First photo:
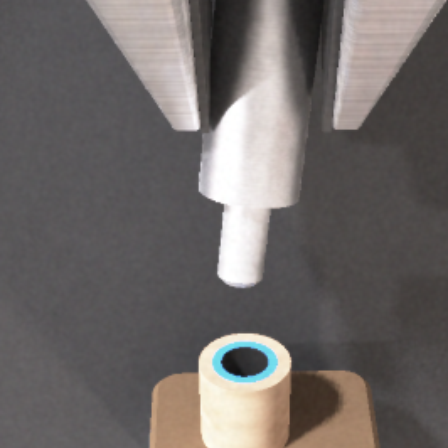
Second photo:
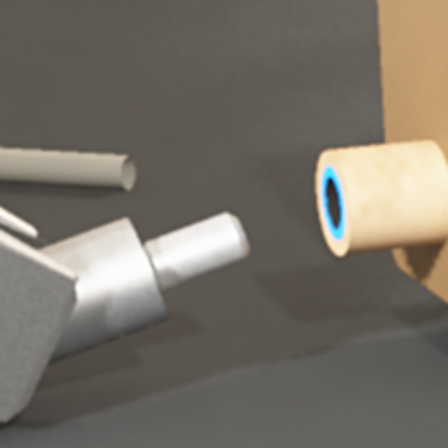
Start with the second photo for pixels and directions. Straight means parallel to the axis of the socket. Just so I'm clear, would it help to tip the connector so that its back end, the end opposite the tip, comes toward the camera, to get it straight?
Yes

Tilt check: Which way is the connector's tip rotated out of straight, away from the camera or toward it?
The tip is rotated 11° toward the camera.

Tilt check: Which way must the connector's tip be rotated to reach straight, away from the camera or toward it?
The tip must be rotated 11° away from the camera.

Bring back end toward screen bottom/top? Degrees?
Toward screen top, 14°

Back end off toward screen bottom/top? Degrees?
Toward screen bottom, 14°

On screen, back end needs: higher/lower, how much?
Higher, 14°

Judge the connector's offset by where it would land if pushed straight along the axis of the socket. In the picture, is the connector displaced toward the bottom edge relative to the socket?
Yes
